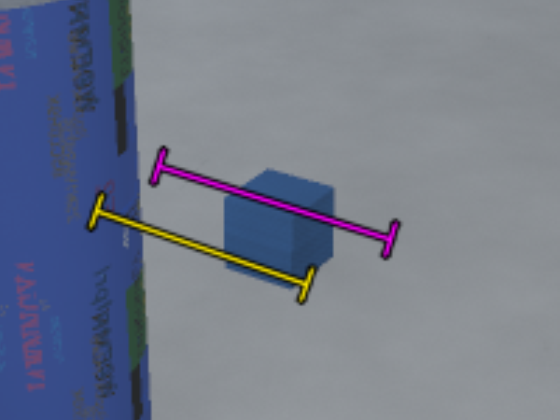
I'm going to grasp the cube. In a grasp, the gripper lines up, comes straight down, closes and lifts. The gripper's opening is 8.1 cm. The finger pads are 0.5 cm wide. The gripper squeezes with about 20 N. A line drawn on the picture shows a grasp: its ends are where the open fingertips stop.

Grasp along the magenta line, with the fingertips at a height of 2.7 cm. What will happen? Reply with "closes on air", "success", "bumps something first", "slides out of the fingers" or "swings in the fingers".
closes on air
